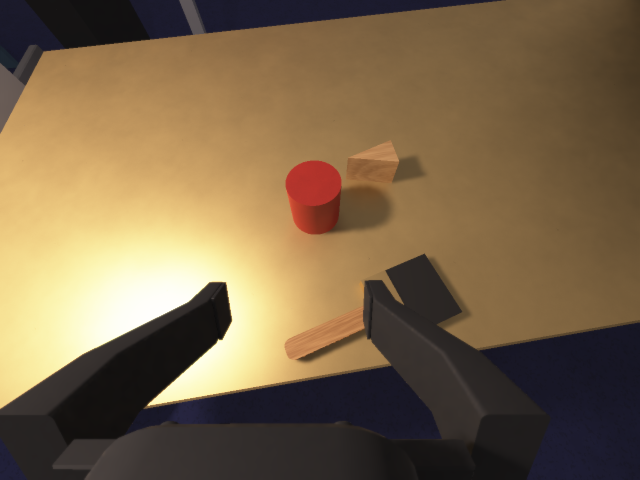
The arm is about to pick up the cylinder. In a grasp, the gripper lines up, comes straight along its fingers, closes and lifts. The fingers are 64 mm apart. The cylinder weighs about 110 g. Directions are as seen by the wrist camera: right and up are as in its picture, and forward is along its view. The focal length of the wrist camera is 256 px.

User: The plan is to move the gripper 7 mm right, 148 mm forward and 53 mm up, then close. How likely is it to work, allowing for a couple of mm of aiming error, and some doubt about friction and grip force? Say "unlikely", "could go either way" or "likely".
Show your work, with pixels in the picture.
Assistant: Open fingertips: (285, 217) and (346, 216)
Their height above the table: 17 mm
Way in: clear.
The fingers overlap it by 28 mm from their tips.
Width at the pads: 50 mm
Once gripped, the pads press on it about 15° from head-on.
Weight: about 110 g
Center of mass: (314, 199)
The pads can hold that.
Answer: likely
